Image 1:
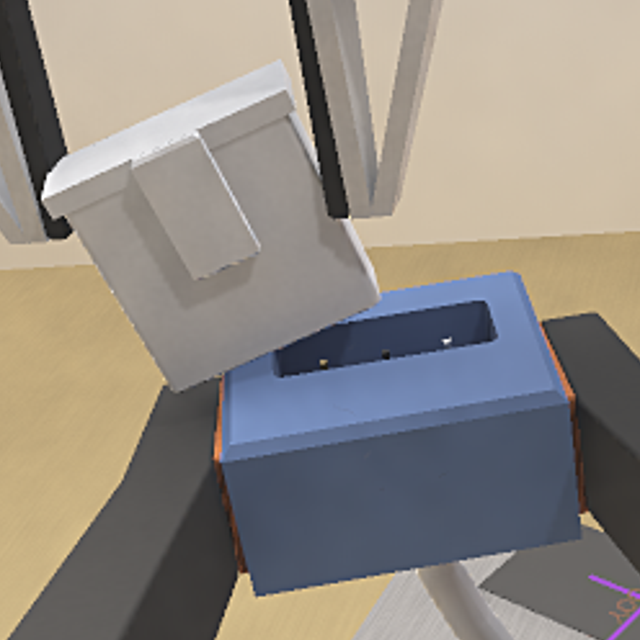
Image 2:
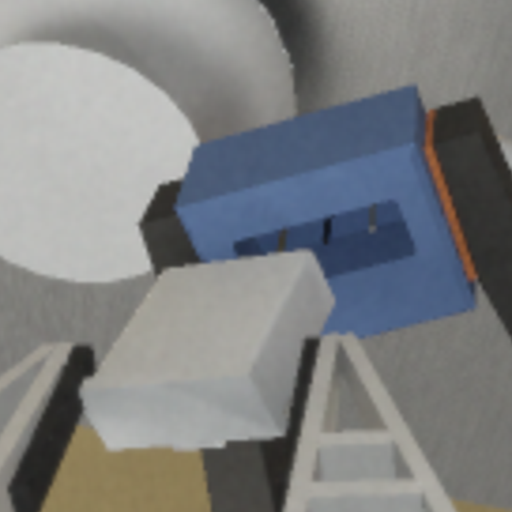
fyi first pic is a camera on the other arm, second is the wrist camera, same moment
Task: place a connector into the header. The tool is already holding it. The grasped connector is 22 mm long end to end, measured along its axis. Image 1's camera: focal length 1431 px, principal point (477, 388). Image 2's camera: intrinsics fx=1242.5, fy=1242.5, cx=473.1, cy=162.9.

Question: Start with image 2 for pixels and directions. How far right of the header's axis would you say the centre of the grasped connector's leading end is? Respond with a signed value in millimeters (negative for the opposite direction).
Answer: -8

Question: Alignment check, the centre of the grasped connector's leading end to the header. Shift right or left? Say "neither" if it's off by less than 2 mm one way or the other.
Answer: Right

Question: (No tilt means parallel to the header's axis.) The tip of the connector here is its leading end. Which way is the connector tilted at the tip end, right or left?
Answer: Right

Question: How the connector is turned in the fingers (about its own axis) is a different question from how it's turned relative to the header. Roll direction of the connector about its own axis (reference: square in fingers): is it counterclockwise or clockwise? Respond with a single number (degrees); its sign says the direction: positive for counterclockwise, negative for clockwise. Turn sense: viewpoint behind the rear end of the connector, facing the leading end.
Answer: +16.9

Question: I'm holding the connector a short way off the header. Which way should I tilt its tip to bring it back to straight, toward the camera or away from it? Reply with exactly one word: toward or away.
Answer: away

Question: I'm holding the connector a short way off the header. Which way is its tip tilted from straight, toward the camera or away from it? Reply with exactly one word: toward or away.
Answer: toward

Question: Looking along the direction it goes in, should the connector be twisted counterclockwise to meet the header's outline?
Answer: No.

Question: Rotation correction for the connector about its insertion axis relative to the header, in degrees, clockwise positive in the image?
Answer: +1.9

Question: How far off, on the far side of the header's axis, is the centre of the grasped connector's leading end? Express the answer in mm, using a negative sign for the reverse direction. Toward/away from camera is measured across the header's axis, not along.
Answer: +5
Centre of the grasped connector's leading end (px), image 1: (275, 330)
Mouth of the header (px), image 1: (382, 337)
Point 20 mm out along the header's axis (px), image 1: (349, 141)
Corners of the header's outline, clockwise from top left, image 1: (271, 334), (485, 298), (499, 340), (273, 378)
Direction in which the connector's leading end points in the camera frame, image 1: [0.37, 0.78, 0.51]
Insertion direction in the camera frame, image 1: [0.11, 0.85, 0.52]
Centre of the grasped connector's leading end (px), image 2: (249, 285)
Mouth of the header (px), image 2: (325, 248)
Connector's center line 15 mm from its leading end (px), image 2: (200, 370)
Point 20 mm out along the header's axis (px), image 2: (312, 354)
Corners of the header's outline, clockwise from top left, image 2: (230, 242), (396, 198), (418, 254), (257, 296)
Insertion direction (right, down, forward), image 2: [-0.04, -0.52, 0.85]
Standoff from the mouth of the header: 3 mm
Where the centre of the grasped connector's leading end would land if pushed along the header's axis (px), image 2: (252, 271)
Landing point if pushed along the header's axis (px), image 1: (281, 356)

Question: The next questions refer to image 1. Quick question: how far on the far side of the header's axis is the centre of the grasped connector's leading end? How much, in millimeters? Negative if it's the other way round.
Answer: 0
